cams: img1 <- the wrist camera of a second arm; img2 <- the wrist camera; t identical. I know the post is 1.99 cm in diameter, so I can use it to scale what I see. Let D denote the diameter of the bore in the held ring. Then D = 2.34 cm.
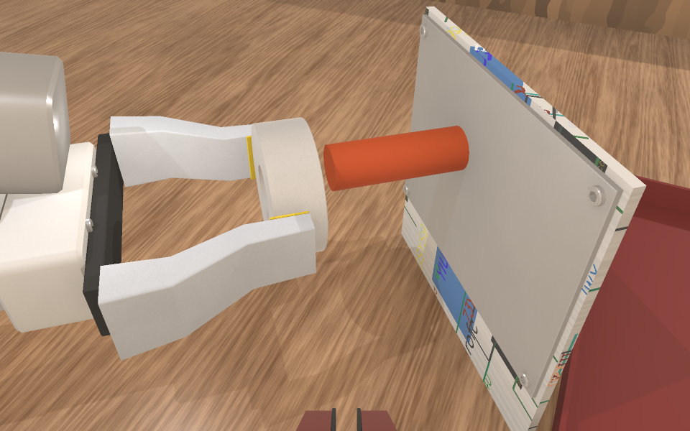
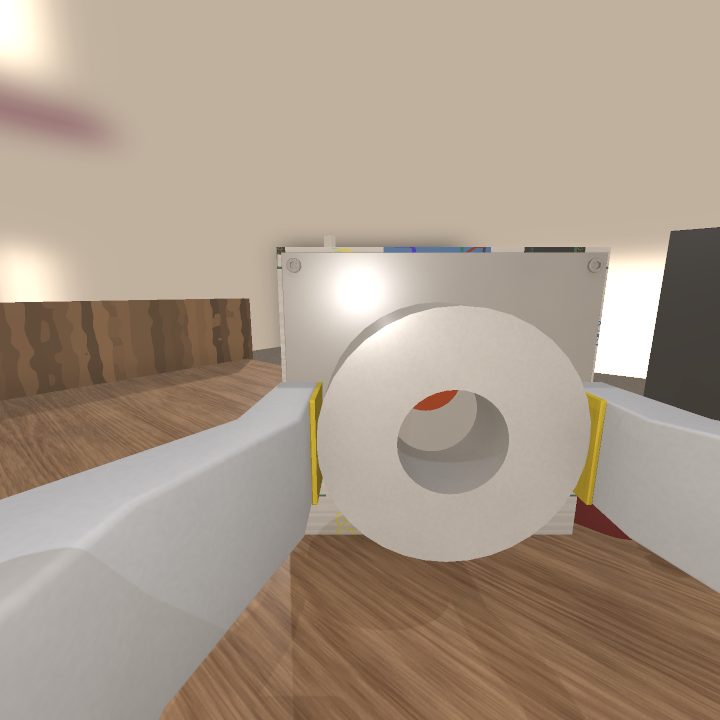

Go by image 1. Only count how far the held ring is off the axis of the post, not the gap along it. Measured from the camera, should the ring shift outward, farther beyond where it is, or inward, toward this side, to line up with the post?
Inward

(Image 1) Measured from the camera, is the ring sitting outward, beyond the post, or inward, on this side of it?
Outward

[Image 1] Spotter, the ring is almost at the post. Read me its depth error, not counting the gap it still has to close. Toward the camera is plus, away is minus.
-4 mm

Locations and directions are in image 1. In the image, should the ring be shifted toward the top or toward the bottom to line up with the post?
Toward the top

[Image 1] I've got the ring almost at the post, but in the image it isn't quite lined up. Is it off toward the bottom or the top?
bottom
